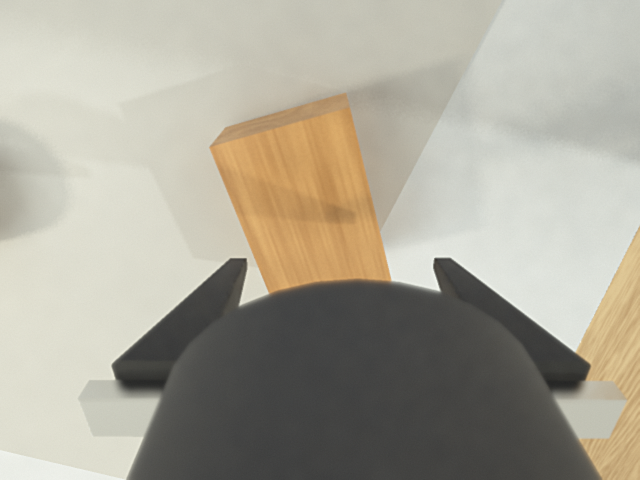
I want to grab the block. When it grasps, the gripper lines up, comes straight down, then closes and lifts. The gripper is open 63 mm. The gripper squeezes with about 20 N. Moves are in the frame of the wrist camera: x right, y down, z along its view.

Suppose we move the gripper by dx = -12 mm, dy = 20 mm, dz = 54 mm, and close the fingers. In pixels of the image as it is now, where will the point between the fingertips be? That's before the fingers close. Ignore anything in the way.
(308, 299)

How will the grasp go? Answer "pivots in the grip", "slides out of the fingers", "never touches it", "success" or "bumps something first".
never touches it

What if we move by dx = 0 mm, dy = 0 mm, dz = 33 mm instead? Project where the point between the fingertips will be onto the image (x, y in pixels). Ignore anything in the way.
(336, 258)

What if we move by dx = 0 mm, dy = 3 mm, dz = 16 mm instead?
(338, 267)

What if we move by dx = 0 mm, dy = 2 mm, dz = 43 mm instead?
(335, 260)
